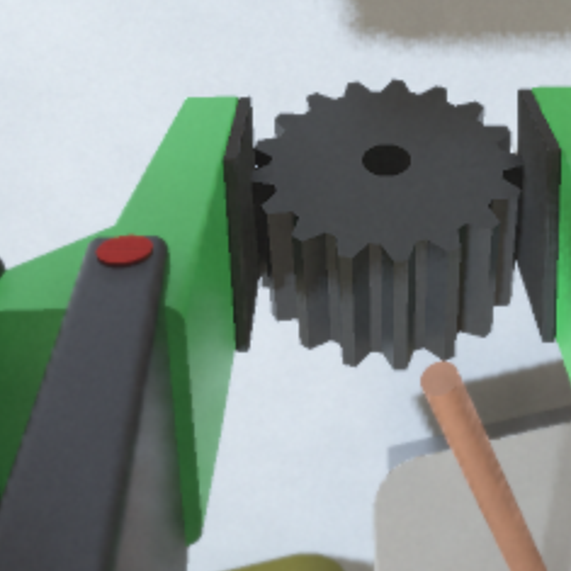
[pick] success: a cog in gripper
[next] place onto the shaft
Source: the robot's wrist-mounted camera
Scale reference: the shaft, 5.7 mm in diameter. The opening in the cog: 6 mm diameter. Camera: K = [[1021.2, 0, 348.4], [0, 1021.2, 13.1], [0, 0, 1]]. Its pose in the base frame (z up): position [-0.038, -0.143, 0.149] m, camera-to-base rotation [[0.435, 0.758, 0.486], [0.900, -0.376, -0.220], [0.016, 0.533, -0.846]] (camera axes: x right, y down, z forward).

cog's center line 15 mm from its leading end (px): (386, 178)
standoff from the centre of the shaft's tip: 24 mm
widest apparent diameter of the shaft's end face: 40 px
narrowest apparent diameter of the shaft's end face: 33 px
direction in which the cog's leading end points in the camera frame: [0.03, 0.84, 0.54]
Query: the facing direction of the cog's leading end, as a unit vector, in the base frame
[0.91, -0.41, -0.01]
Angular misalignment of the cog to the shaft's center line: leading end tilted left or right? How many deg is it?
left, 17°
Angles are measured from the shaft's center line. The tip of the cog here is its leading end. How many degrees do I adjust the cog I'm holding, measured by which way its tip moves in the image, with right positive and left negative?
17°
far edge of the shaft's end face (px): (432, 363)
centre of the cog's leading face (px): (387, 265)
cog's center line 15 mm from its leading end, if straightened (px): (349, 184)
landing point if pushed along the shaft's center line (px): (439, 377)
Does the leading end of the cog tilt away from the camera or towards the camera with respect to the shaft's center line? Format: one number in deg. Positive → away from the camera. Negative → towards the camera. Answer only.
5
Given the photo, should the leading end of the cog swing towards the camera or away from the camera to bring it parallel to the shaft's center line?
towards
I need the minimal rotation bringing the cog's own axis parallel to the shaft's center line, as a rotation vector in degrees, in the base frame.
[0, 0, 18]
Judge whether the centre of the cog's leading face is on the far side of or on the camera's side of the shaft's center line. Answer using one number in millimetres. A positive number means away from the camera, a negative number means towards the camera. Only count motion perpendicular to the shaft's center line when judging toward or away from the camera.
0
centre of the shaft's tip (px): (439, 378)
